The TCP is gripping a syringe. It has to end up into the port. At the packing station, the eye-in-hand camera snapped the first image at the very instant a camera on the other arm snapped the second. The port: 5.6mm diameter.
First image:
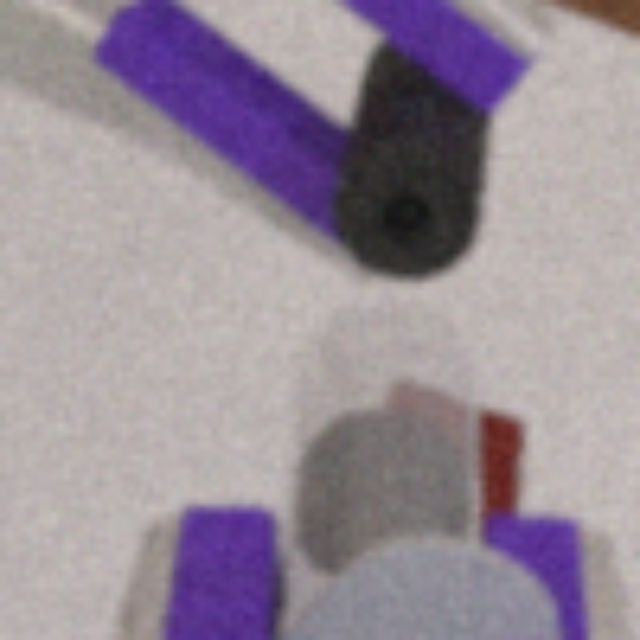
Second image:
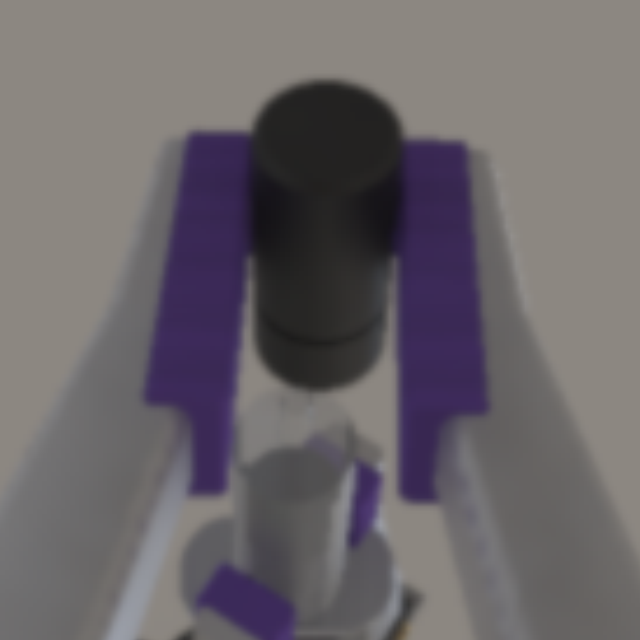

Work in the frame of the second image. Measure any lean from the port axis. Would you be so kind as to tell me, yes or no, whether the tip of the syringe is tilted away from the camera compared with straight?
No
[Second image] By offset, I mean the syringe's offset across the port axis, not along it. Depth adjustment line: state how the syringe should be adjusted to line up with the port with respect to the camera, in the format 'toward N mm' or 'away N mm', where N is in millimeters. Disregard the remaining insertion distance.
toward 1.2 mm
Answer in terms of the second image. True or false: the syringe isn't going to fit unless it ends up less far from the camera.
True
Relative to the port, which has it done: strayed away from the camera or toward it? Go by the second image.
away
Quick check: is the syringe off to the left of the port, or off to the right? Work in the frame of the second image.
It's off to the left.
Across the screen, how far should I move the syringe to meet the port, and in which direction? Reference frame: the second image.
2.6 mm to the right
